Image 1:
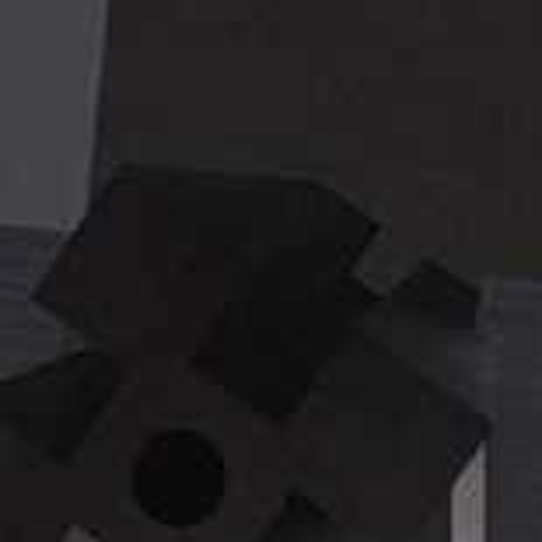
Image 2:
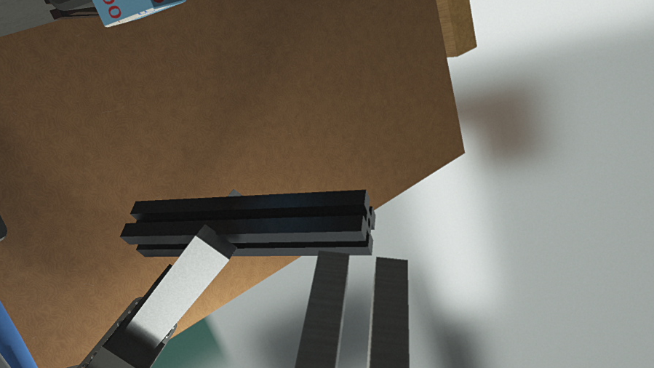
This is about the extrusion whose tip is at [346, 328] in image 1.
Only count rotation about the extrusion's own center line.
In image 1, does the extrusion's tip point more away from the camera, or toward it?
away
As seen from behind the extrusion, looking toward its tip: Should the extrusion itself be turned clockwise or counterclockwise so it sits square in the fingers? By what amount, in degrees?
counterclockwise, 29°
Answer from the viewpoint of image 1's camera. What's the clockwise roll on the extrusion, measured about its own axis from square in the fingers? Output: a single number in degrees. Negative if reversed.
+29
